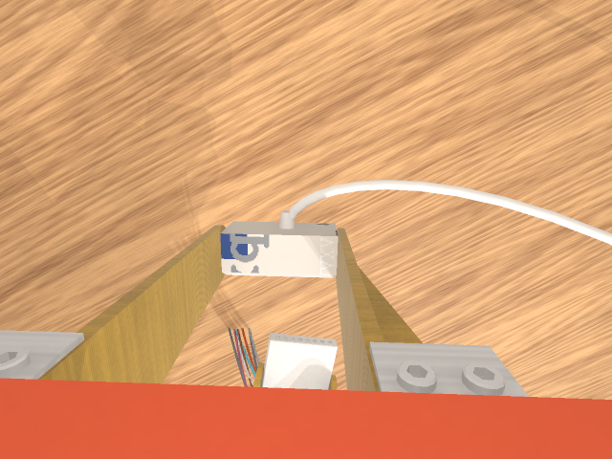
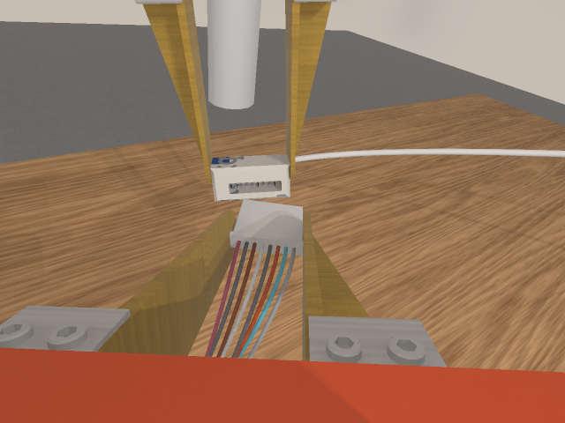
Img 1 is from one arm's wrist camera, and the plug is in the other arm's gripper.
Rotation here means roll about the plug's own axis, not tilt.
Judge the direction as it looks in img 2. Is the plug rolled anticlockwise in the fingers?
no

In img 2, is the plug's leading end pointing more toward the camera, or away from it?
away

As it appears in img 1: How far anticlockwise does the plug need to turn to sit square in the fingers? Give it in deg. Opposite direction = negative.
-7

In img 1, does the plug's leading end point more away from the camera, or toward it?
toward

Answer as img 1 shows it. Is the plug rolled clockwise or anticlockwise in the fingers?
anticlockwise
